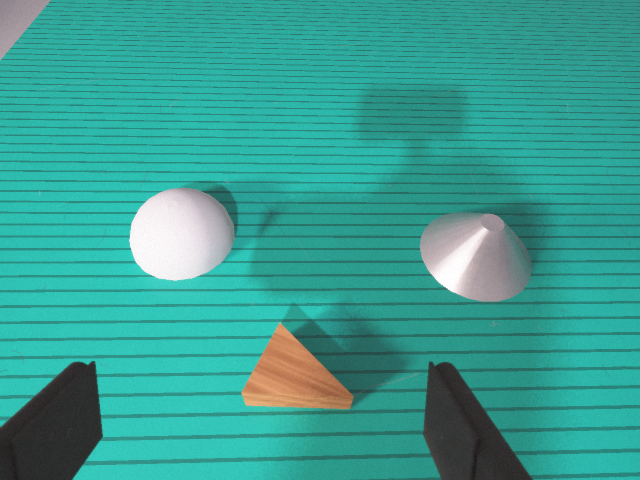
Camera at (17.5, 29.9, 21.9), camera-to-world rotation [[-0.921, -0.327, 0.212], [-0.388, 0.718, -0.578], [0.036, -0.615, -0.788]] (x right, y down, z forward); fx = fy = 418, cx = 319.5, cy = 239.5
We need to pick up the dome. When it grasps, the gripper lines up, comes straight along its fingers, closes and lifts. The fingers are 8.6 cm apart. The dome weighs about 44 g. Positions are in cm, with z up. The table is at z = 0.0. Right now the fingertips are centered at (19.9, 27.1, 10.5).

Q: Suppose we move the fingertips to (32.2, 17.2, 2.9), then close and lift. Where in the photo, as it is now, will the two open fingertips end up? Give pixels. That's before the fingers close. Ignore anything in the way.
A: (95, 202) and (238, 204)

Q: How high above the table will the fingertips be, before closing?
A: 2.9 cm

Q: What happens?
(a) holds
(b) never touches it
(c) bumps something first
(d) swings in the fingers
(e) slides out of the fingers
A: e
